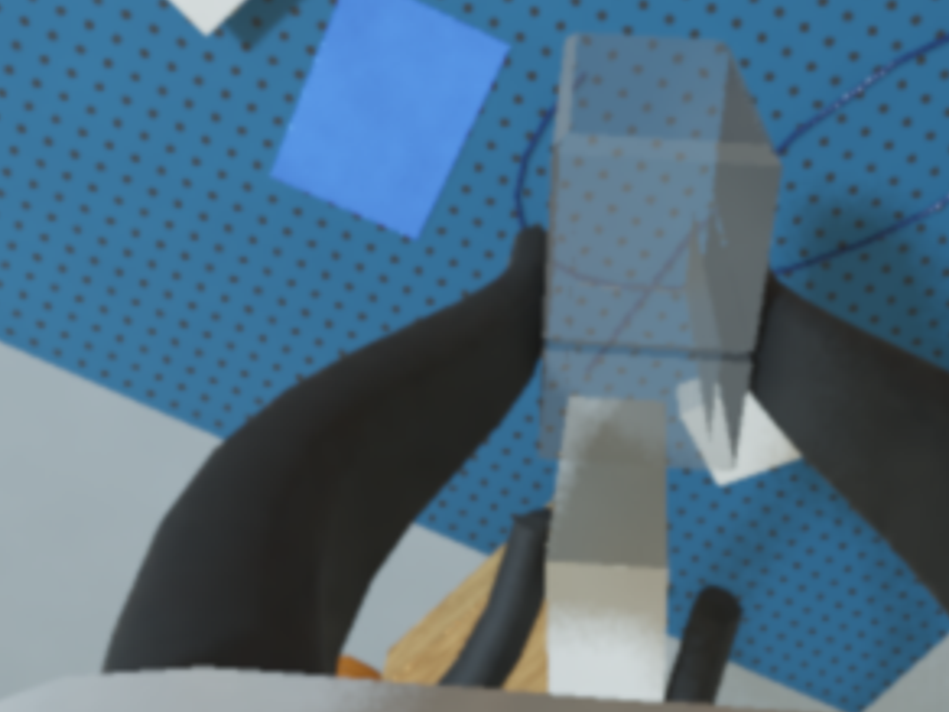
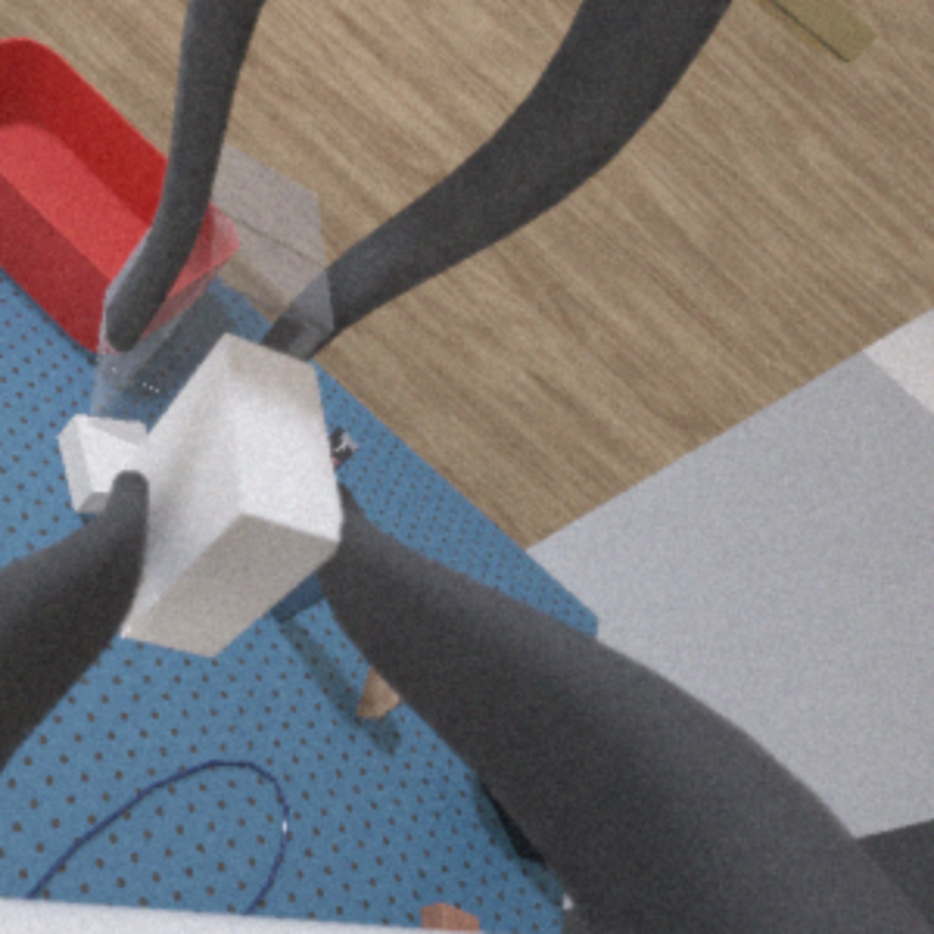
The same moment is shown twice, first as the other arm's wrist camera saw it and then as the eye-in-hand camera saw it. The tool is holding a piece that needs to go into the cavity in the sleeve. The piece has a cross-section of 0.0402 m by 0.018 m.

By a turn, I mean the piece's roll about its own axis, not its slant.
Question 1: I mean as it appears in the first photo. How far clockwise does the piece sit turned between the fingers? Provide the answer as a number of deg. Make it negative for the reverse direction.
-25.4

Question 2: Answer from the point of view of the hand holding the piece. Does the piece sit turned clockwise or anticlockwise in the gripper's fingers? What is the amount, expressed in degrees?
25.4 deg clockwise

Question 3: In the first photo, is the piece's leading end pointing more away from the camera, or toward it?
Toward

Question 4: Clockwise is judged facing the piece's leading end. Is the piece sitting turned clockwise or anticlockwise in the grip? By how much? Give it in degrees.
25.4 deg anticlockwise
